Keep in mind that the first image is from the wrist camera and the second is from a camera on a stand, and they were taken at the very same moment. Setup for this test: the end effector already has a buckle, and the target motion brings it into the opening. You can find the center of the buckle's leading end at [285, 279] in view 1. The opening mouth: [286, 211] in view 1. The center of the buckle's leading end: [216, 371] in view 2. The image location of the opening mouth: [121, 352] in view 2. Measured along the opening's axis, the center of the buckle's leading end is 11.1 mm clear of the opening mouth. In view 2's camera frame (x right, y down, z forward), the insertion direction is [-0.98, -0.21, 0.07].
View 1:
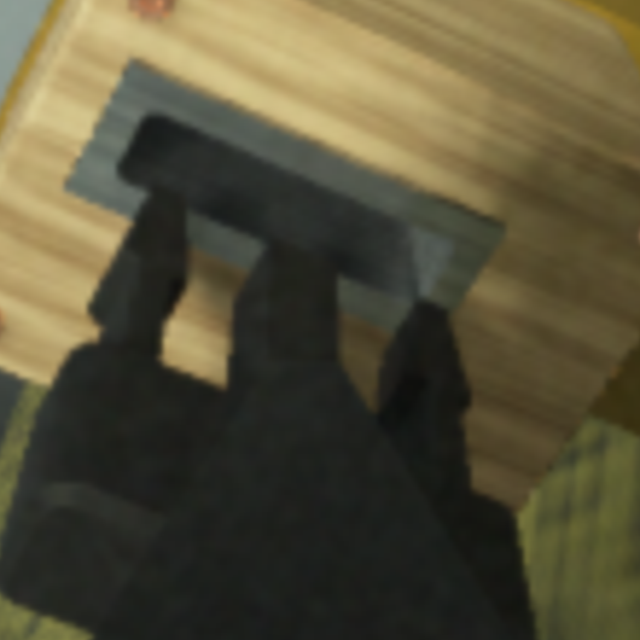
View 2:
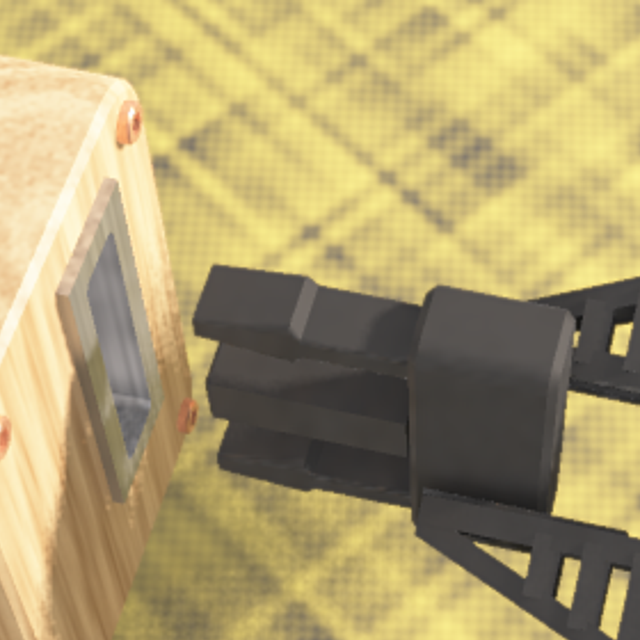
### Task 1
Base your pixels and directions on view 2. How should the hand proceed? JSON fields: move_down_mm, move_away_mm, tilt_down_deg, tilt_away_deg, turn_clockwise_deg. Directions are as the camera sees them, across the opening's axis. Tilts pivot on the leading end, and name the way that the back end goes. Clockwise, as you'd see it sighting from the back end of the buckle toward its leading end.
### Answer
{"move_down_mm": 0.0, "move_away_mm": -0.1, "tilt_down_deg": 0, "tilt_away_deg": 0, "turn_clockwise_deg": 0}
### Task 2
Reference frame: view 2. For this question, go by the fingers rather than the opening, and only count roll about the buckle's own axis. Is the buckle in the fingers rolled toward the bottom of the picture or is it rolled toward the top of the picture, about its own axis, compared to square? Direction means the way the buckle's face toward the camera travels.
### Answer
Up
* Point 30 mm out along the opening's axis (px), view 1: [279, 424]
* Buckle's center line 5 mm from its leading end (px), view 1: [284, 313]
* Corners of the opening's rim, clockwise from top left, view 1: [147, 107], [458, 245], [417, 310], [110, 177]
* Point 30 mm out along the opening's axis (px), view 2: [377, 405]
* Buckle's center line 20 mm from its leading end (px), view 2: [388, 406]
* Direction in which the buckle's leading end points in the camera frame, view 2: [-0.98, -0.20, 0.07]
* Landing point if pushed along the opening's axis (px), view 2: [121, 351]
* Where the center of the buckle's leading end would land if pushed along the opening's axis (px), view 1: [287, 211]
